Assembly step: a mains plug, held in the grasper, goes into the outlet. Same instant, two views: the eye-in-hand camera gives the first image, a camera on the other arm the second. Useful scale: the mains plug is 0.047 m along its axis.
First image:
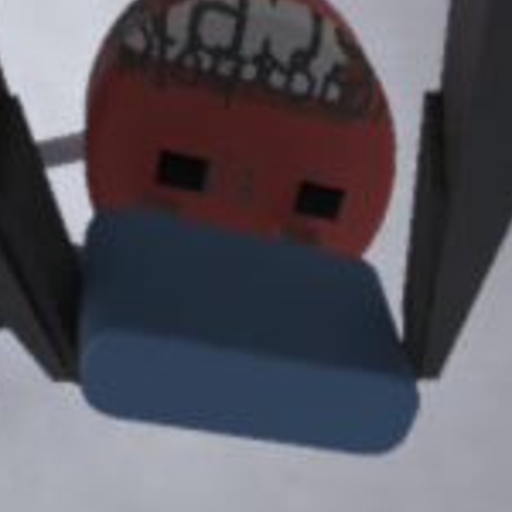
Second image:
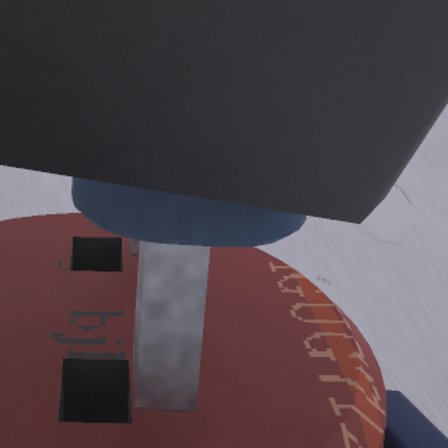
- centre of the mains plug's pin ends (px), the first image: (226, 220)
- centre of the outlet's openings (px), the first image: (251, 186)
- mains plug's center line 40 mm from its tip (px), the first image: (251, 369)
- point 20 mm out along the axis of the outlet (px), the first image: (266, 246)
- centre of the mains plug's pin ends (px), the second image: (154, 303)
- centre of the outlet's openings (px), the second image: (96, 310)
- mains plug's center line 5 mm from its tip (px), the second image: (157, 249)
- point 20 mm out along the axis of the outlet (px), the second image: (97, 94)
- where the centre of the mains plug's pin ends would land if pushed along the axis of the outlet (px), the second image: (153, 333)
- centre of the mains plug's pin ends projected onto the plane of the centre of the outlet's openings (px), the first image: (224, 212)

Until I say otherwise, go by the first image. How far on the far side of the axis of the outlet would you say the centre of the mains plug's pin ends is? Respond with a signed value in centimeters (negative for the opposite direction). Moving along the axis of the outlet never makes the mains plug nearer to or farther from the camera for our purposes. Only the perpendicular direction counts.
0.30

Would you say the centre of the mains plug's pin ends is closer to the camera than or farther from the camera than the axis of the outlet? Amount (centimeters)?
farther, 0.30 cm

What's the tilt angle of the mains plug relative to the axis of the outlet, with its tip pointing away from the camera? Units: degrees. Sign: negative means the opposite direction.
-2

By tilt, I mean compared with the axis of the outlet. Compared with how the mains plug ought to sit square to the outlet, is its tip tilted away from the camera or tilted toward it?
Toward it

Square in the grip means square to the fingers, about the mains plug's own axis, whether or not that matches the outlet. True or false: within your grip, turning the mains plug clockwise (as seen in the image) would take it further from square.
True

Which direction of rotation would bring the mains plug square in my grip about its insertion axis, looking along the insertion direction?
Counterclockwise

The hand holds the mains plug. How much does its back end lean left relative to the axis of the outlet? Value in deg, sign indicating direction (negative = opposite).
1

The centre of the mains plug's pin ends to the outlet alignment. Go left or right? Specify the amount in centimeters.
right, 0.51 cm

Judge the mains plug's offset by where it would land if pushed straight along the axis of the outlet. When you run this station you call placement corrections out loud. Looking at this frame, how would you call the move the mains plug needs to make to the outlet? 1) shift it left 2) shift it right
2

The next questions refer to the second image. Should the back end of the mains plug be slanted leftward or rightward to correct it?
It should be slanted leftward.

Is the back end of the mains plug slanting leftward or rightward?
It slants rightward.
